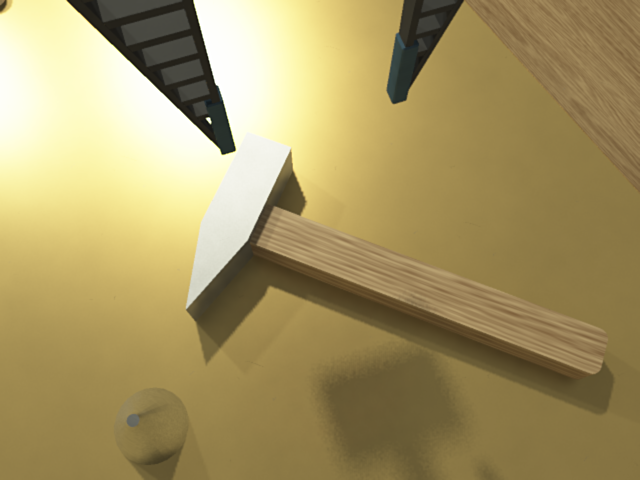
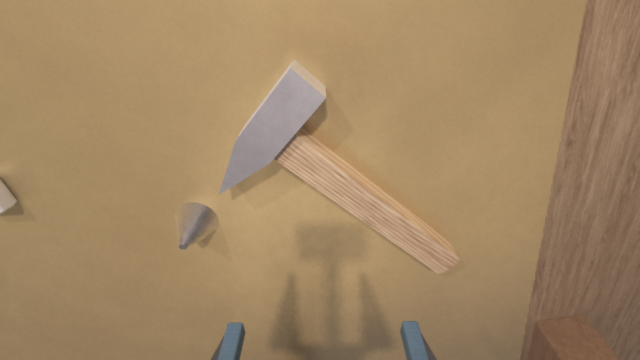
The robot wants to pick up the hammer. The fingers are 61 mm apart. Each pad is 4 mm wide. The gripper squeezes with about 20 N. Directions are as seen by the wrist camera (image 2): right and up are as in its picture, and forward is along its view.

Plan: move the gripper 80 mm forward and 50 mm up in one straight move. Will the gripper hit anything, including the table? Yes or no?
No

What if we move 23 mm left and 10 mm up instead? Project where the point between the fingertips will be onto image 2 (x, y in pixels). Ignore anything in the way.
(263, 301)

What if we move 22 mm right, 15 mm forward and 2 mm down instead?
(371, 313)
